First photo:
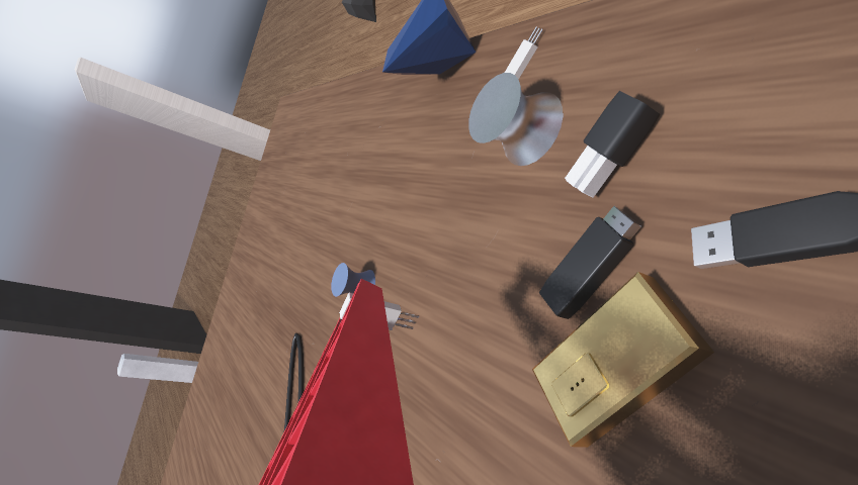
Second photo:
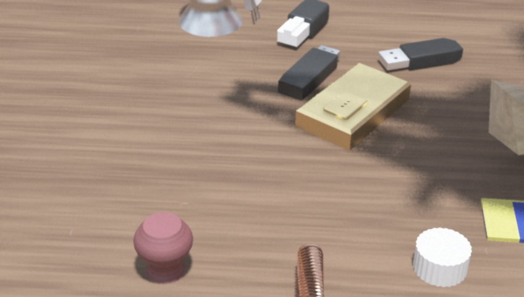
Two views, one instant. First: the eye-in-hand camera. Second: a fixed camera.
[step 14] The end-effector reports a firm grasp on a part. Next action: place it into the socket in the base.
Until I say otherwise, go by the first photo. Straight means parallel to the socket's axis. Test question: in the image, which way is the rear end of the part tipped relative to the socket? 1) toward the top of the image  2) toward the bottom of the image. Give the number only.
1
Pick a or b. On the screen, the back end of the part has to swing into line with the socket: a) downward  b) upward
a
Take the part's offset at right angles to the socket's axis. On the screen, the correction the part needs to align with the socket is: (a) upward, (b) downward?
(b) downward
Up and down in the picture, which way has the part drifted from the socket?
Up
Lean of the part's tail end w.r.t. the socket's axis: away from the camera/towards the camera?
away
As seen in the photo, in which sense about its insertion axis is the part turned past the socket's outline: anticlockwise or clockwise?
anticlockwise
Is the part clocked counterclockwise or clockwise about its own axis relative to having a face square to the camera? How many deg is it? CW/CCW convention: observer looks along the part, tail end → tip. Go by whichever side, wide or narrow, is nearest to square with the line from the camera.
clockwise, 33.2°
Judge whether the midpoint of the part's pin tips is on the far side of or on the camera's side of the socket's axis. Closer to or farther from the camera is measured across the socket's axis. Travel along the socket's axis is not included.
far side
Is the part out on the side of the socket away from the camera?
Yes
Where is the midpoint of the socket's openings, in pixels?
(577, 384)
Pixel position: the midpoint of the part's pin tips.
(415, 322)
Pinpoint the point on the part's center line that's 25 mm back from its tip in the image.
(349, 306)
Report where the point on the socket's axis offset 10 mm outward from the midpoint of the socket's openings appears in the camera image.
(557, 381)
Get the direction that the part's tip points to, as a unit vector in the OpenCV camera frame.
[0.88, 0.27, 0.40]
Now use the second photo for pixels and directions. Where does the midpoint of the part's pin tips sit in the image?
(256, 21)
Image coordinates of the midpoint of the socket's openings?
(345, 103)
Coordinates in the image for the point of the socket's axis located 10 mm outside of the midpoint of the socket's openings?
(347, 85)
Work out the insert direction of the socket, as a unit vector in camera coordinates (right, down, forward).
[-0.01, 0.80, 0.60]
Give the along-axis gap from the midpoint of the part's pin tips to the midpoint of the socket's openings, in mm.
40 mm
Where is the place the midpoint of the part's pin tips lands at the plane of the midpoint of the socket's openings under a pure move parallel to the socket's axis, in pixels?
(255, 97)
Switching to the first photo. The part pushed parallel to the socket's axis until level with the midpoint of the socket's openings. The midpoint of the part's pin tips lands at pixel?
(497, 338)
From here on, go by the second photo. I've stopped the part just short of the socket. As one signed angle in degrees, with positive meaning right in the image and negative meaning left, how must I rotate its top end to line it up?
10.2°
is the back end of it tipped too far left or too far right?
left
